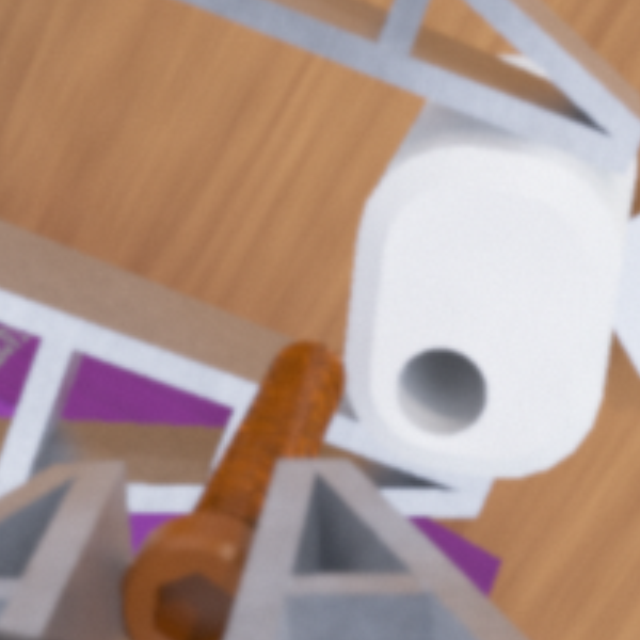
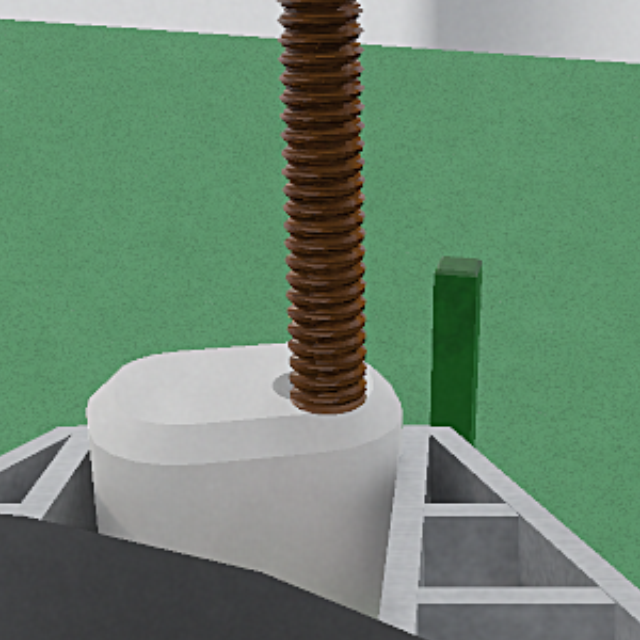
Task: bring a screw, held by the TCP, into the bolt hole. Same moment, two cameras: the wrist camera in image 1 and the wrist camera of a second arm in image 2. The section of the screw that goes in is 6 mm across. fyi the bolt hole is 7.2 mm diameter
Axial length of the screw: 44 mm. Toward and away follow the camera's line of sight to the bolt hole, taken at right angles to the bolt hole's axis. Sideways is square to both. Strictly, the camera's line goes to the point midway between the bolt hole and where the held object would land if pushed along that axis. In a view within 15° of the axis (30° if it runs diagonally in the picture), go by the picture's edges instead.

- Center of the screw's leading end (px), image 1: [308, 376]
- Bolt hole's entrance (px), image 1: [441, 392]
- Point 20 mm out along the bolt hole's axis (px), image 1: [408, 484]
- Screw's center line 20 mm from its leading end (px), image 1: [263, 470]
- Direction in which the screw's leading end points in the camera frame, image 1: [0.07, -0.36, 0.93]
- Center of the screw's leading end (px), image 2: [328, 400]
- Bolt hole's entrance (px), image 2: [315, 384]
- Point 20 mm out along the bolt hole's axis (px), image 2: [309, 144]
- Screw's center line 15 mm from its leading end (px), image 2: [324, 208]
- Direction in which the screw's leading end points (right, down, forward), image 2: [-0.02, 0.90, 0.44]
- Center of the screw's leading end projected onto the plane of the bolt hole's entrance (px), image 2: [329, 435]
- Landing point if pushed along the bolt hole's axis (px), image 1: [315, 364]
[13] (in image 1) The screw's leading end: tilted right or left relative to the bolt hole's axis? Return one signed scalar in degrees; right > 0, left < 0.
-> -1
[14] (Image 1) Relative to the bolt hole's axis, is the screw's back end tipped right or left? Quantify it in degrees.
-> 1° right
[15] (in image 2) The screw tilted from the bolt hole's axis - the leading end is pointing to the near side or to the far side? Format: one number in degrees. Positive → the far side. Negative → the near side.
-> -1
